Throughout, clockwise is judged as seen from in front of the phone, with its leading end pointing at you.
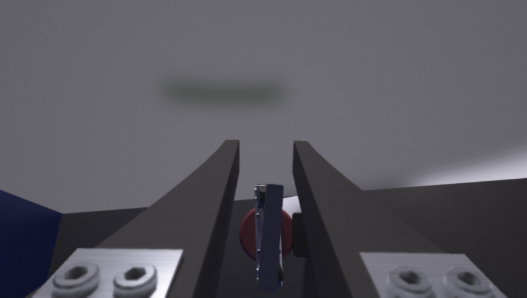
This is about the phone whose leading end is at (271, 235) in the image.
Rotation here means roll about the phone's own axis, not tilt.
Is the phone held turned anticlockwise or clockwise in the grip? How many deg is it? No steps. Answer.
Clockwise, 6.9 degrees
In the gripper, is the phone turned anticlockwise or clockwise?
Clockwise
